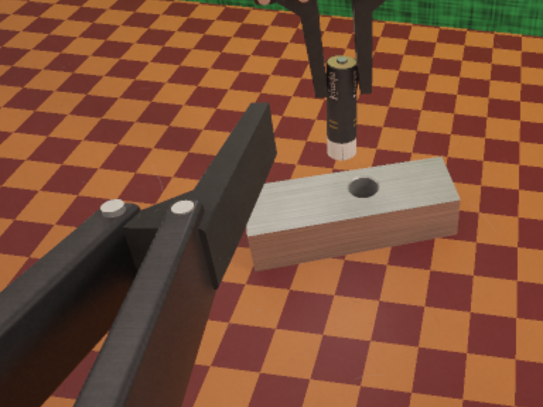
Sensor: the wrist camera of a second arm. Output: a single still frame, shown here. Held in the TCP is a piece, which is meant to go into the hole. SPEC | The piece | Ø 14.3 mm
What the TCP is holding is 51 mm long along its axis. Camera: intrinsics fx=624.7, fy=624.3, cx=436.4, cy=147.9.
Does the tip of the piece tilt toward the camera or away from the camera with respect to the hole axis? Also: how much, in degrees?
6.0° toward
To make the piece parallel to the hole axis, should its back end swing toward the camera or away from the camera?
Toward
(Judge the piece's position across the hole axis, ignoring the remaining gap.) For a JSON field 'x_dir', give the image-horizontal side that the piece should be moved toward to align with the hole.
right
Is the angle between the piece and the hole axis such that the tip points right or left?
Left
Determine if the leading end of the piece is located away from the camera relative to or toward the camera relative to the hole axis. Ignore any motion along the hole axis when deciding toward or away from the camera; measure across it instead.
Away
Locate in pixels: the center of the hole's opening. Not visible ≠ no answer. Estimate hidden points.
[363, 186]
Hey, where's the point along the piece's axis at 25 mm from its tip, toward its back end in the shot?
[341, 109]
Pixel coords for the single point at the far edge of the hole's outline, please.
[362, 176]
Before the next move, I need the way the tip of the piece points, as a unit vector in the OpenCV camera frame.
[-0.09, 0.82, 0.56]
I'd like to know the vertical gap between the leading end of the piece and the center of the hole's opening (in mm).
17.0
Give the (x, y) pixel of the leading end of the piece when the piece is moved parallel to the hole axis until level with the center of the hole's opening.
[343, 177]
